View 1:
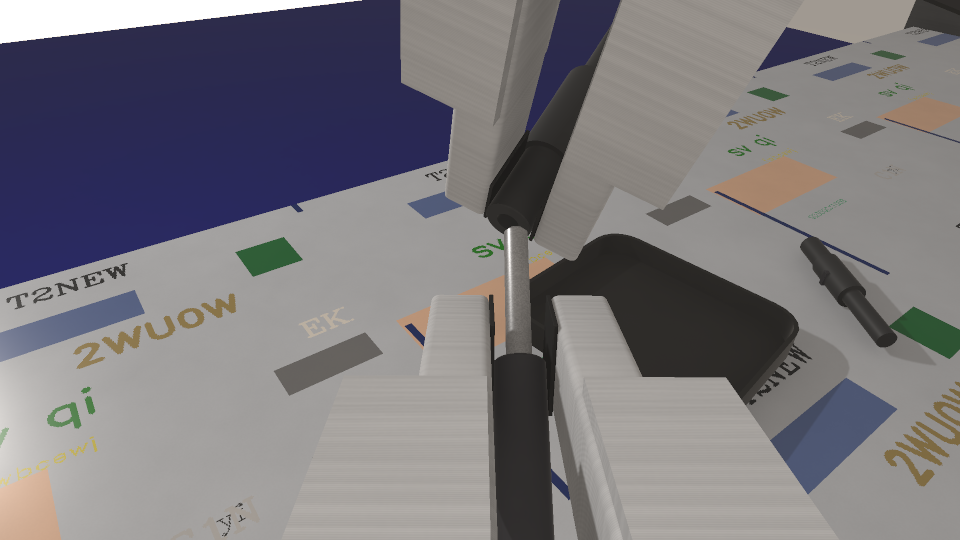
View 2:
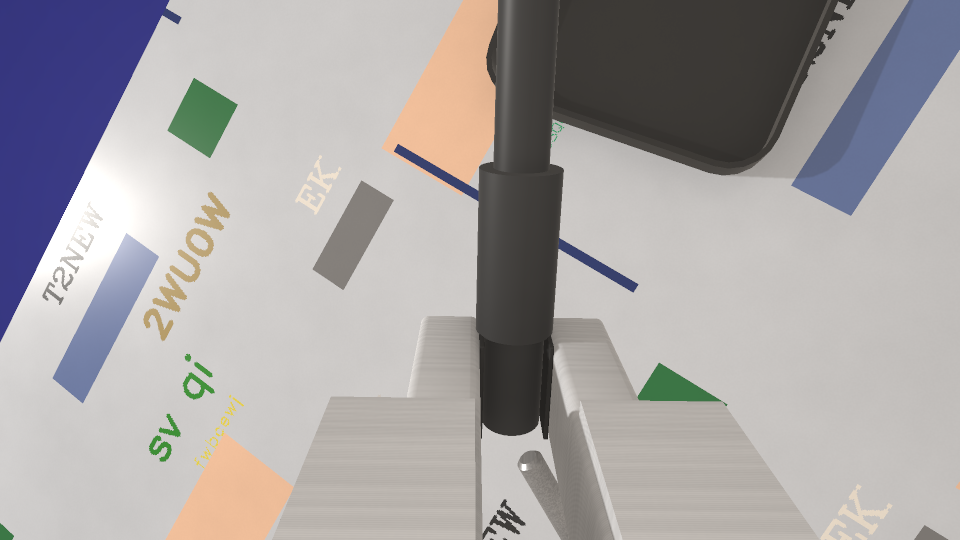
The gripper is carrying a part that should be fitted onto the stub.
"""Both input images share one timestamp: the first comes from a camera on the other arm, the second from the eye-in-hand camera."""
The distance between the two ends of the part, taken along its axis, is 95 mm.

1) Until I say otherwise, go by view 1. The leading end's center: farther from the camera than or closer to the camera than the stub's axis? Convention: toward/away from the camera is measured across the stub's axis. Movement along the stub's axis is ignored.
farther
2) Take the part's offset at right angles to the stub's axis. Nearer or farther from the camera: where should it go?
nearer
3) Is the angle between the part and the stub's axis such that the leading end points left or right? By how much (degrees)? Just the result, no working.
27° left
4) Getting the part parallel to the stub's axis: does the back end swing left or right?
left
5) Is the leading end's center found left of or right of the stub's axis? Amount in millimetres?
1.9 mm left
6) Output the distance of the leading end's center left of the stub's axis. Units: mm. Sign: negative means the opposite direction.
1.9
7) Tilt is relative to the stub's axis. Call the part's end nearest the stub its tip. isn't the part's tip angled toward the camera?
yes
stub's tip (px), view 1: (515, 230)
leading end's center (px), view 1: (507, 222)
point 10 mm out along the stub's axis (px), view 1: (514, 196)
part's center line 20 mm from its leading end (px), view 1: (540, 170)
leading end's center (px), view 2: (510, 419)
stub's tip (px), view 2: (527, 457)
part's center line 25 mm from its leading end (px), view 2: (514, 317)
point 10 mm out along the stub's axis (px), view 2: (507, 422)
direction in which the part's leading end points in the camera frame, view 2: [-0.02, 0.94, 0.34]
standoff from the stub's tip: 6.2 mm
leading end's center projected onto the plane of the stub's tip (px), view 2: (521, 439)
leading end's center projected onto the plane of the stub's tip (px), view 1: (508, 243)
